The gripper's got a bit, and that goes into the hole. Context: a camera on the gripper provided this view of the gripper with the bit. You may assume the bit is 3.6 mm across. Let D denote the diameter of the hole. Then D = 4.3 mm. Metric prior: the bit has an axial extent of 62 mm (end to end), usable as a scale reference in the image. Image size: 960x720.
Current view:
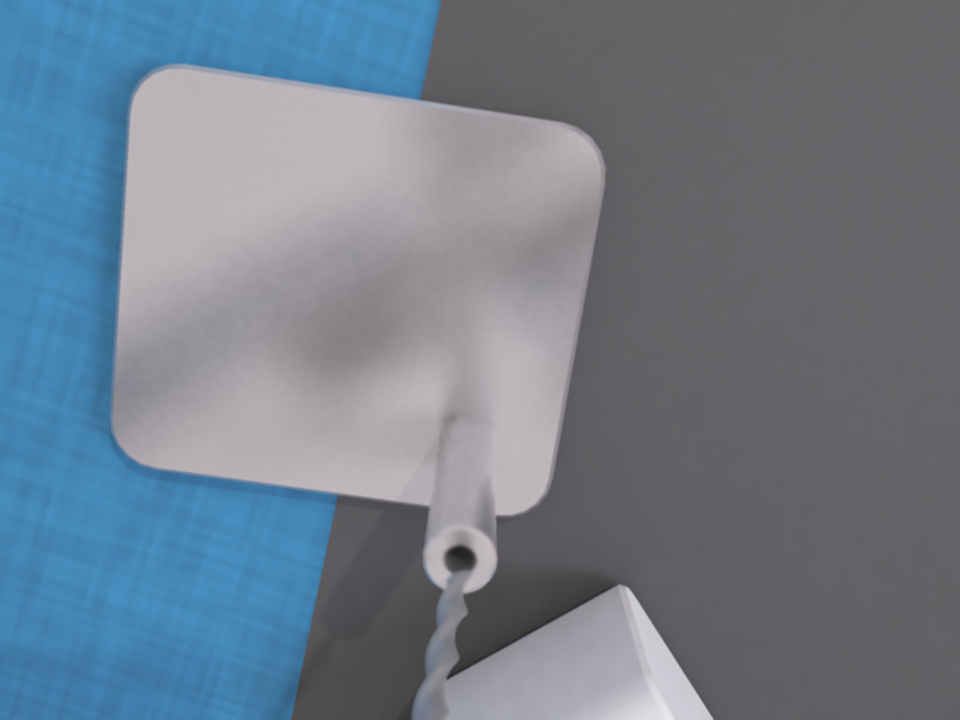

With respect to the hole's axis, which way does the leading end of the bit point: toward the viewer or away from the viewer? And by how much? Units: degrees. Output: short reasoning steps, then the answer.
If it were straight, the bit would be seen about 27° from end-on
It's seen about 31° from end-on
Its back end leans 31 - 27 = 4° away from the viewer, so its leading end points toward the viewer
Answer: 4° toward
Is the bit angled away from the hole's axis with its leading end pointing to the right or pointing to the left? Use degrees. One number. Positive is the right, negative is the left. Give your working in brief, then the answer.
Leading end at (459, 577)
20 mm back along its center line: (438, 676)
If it were straight, that would be at (454, 667)
The difference has a component of 15.7 px to the left
At about 9.58 px/mm, that's 15.7 / 9.58 = 1.6 mm
Its back end leans asin(1.6 / 20) = 5° that way, so its leading end points to the right
Answer: 5
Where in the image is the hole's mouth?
(459, 561)
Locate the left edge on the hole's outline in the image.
(443, 560)
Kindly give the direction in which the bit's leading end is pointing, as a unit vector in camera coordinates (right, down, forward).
[0.09, -0.29, 0.95]
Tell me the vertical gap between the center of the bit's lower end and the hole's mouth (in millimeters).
4.5
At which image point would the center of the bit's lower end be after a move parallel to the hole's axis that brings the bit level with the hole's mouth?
(460, 561)
